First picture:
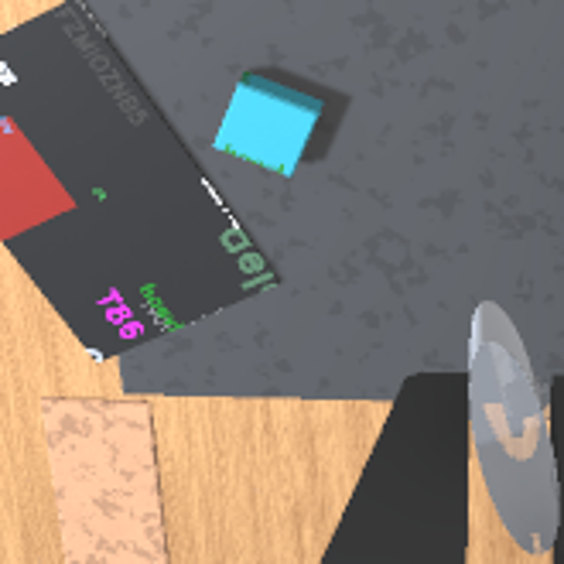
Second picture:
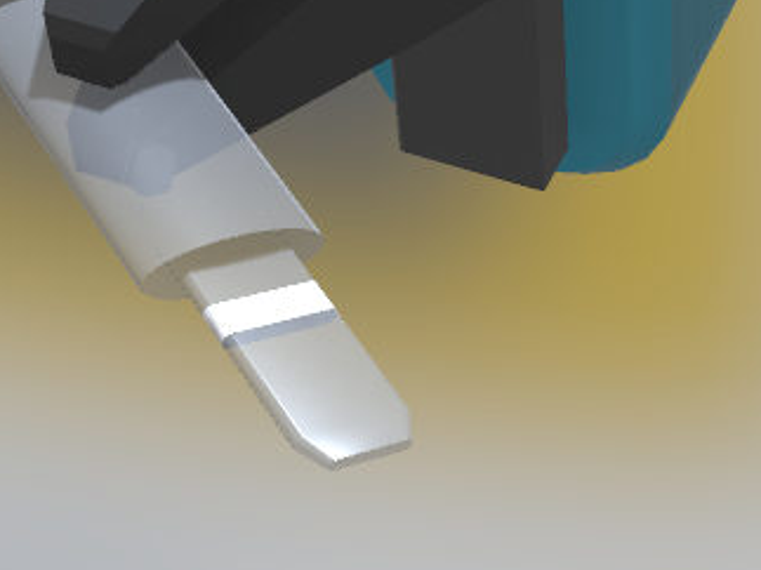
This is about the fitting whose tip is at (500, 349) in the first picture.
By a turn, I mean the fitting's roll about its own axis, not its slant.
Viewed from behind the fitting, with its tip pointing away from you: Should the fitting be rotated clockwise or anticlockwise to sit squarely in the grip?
clockwise
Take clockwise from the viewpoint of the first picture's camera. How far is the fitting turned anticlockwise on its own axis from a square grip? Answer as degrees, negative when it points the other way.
17
